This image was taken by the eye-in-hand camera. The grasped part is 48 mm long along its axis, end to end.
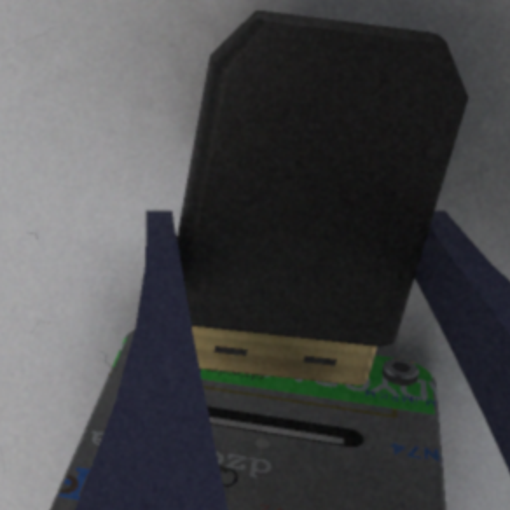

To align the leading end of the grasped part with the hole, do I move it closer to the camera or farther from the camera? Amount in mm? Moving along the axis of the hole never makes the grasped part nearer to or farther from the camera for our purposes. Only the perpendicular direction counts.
Farther, 4.0 mm

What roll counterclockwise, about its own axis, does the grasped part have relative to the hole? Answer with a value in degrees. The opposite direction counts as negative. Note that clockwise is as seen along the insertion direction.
15

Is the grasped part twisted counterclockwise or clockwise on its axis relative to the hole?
Counterclockwise

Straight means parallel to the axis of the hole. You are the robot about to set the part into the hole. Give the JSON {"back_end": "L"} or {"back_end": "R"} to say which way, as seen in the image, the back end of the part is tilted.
{"back_end": "R"}

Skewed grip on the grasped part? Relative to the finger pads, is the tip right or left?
Left

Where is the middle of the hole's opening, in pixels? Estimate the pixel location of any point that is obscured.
(266, 424)

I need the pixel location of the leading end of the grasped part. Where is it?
(268, 368)

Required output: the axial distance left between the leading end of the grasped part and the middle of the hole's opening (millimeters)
12.2 mm

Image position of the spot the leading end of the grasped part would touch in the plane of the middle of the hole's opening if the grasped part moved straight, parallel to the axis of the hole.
(261, 441)
